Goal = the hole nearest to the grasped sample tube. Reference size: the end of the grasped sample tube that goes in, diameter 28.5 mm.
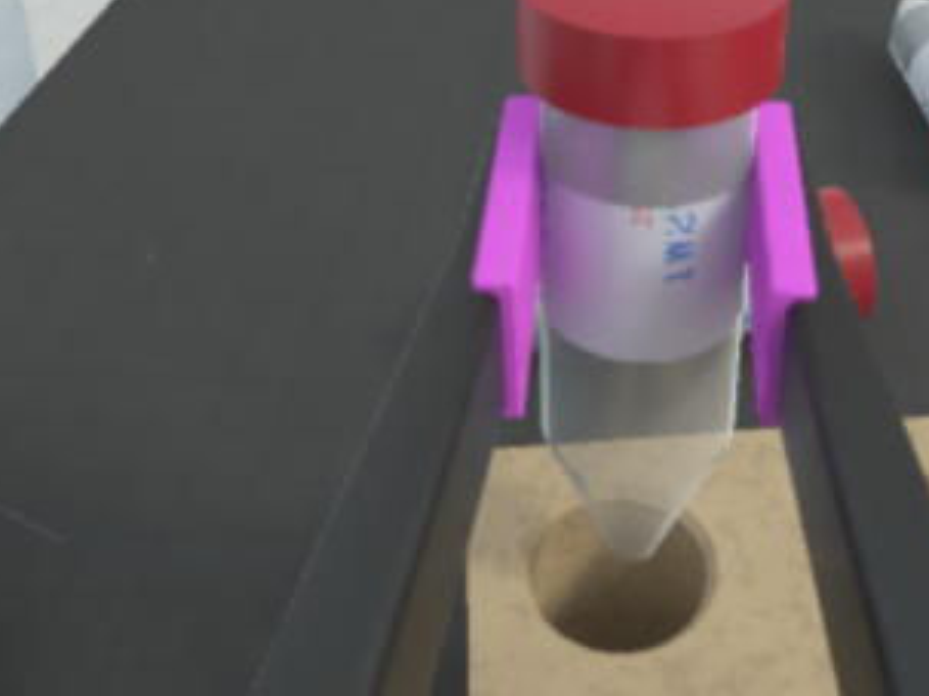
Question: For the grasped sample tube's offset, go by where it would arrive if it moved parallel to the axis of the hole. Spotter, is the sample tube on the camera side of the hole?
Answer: Yes
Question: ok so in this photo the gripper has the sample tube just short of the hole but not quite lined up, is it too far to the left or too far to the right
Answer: too far to the right
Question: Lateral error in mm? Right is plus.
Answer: 2.3 mm
